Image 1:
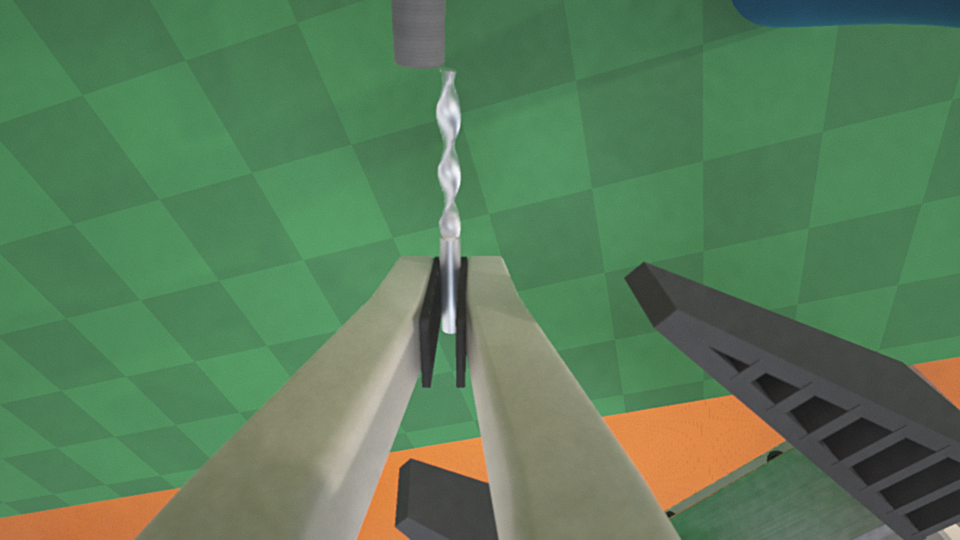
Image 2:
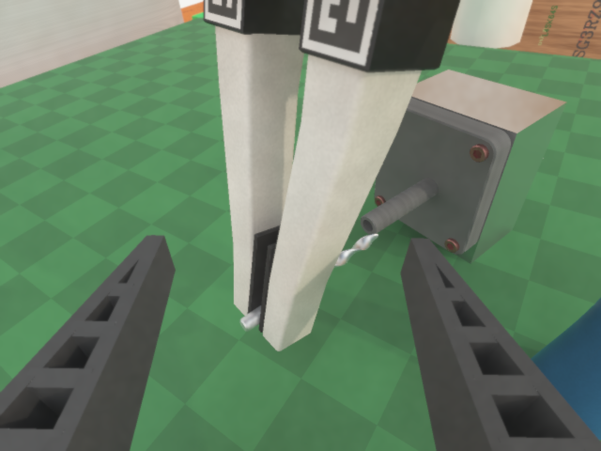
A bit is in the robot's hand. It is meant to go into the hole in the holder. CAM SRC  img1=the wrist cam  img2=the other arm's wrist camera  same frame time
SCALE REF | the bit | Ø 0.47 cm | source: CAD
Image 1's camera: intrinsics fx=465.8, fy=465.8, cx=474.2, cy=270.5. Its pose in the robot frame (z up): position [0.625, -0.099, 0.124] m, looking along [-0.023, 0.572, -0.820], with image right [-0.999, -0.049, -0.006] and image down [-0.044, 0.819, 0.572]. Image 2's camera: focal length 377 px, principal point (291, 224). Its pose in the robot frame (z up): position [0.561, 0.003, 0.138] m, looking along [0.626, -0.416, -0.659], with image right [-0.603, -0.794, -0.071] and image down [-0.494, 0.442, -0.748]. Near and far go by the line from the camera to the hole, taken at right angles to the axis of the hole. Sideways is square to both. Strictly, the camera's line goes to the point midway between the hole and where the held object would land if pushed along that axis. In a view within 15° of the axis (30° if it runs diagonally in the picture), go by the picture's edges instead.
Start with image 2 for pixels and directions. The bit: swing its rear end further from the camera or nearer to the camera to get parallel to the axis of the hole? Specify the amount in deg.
further, 1 deg
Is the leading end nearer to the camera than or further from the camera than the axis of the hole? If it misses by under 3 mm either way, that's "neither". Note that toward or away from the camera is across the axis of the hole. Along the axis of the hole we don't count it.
neither
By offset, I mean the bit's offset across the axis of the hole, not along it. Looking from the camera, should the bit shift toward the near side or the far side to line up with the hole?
Far side
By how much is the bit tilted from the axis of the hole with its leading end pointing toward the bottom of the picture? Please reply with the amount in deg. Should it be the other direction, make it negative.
-1
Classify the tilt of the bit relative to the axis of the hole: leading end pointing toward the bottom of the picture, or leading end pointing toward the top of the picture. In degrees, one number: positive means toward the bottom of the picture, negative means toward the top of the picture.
-1
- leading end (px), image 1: (447, 69)
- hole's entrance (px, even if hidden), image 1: (419, 63)
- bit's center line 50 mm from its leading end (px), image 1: (450, 294)
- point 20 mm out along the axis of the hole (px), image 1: (421, 172)
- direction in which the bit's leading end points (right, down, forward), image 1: [0.02, -0.83, -0.56]
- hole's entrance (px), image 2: (367, 225)
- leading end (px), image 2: (374, 236)
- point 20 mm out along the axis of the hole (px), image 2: (329, 249)
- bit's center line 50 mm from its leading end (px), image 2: (270, 307)
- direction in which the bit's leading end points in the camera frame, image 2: [0.78, -0.45, 0.44]
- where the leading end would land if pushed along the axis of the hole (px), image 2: (376, 235)
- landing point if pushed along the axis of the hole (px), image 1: (448, 63)
